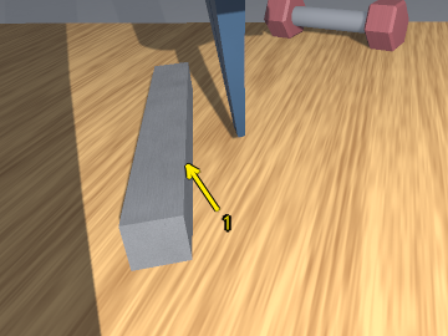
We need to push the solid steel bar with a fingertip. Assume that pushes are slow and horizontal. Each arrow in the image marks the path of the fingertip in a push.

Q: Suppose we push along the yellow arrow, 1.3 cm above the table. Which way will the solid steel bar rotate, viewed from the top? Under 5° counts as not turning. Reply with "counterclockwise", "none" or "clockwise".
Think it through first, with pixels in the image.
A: The push goes from (217, 209) to (187, 166).
In the image, it goes mostly up.
The center of mass is at (168, 135).
The push's line passes through the center of mass.
Pushing up, through the center of mass, slides it with almost no turn.
Answer: none
